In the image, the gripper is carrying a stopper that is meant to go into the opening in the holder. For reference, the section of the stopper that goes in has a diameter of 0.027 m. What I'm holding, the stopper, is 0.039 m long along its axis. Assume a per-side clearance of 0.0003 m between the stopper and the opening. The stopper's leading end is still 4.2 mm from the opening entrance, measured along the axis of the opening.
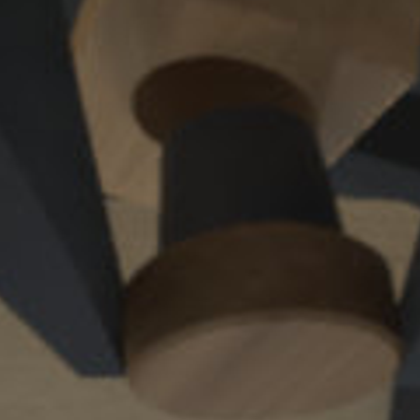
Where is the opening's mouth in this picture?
(223, 115)
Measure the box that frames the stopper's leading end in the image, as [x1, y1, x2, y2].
[160, 104, 318, 192]
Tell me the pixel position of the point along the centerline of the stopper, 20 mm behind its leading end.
(253, 260)
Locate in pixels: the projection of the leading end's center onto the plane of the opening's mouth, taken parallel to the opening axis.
(243, 130)
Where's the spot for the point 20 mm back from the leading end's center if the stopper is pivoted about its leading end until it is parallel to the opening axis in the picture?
(220, 258)
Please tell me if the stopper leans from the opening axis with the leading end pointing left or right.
left
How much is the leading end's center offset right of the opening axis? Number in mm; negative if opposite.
3.4
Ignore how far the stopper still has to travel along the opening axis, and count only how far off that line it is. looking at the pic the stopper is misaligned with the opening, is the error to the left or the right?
to the right
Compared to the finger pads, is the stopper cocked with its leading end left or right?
left
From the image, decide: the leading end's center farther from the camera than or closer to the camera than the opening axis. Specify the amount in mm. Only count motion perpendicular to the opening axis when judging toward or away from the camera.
3.0 mm farther
